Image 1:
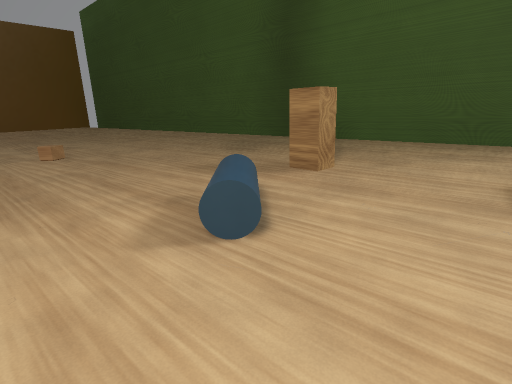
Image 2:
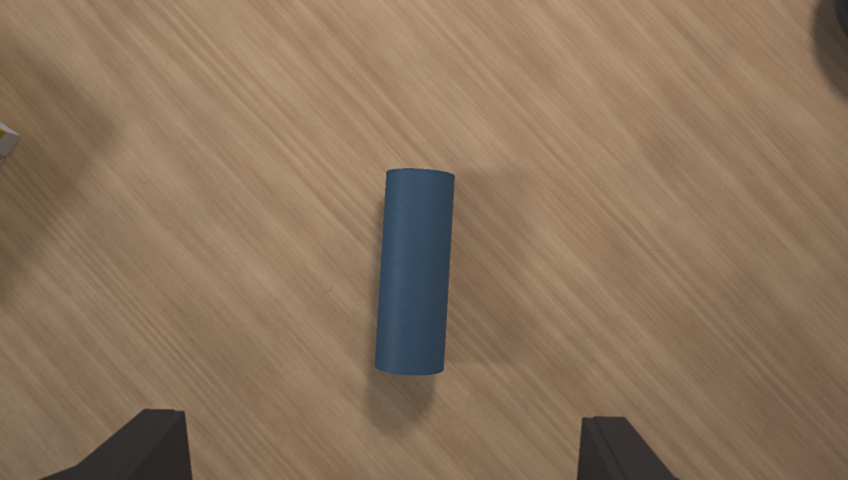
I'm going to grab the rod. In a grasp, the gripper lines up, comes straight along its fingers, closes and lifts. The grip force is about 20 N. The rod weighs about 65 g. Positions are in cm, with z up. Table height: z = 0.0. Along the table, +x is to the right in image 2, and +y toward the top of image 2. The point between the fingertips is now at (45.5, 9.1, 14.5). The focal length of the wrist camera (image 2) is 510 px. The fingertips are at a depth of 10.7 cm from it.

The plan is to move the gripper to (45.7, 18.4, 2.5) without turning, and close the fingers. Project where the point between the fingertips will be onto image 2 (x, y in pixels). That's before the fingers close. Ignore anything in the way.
(415, 143)

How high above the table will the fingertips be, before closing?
2.5 cm

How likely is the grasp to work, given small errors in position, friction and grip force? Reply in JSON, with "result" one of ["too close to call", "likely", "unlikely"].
{"result": "unlikely"}
